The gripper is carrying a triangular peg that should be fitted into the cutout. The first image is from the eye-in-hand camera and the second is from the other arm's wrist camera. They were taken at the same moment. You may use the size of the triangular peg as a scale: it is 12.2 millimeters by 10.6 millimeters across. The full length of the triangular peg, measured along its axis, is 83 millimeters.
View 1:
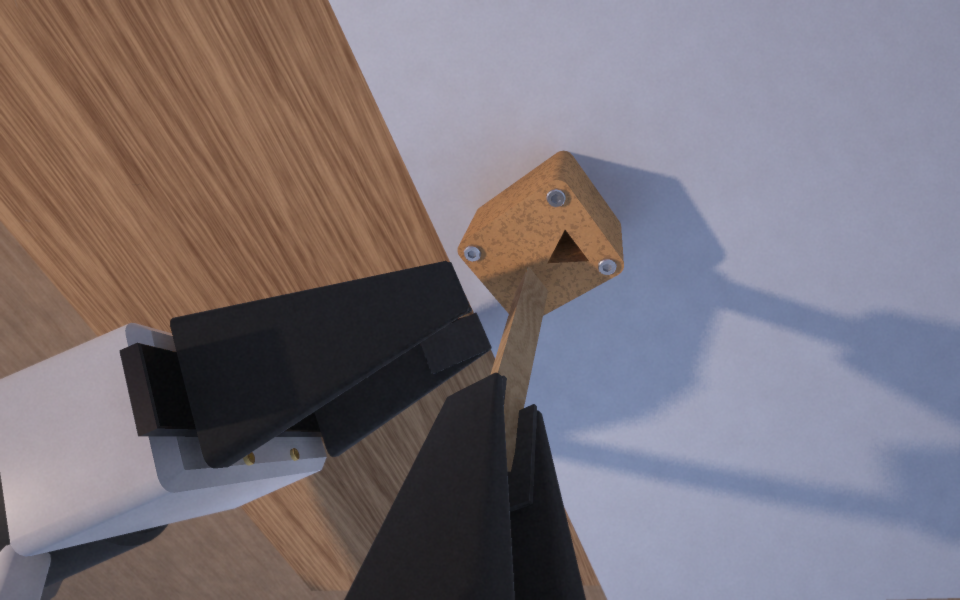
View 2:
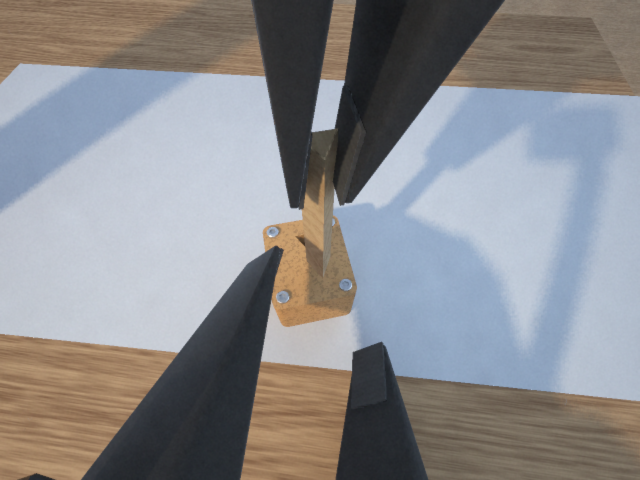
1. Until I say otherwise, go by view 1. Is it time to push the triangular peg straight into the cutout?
Not yet. Move the triangular peg 10.9 mm right and 13.3 mm to the near side. Then slide it straight in.
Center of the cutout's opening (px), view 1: [567, 251]
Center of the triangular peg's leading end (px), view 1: [530, 282]
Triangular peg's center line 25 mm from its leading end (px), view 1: [520, 321]
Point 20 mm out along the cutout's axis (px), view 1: [563, 279]
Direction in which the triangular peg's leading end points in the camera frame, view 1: [0.20, -0.53, 0.82]
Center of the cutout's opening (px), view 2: [310, 240]
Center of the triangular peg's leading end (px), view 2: [319, 265]
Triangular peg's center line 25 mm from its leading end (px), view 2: [319, 242]
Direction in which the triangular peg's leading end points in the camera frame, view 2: [0.01, 0.46, 0.89]
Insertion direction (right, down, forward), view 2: [0.01, 0.49, 0.87]
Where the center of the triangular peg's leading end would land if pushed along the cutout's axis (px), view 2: [319, 268]
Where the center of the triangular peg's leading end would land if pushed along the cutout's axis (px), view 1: [531, 277]
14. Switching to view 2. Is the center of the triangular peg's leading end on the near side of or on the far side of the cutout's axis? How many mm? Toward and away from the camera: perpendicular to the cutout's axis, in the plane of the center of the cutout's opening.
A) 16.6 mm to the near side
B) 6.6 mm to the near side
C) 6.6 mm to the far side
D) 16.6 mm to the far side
A
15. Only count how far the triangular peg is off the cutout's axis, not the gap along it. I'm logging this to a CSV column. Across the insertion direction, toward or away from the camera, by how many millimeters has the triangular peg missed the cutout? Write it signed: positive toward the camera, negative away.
16.6
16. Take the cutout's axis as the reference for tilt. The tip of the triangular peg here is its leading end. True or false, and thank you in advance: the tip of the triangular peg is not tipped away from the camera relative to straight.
False
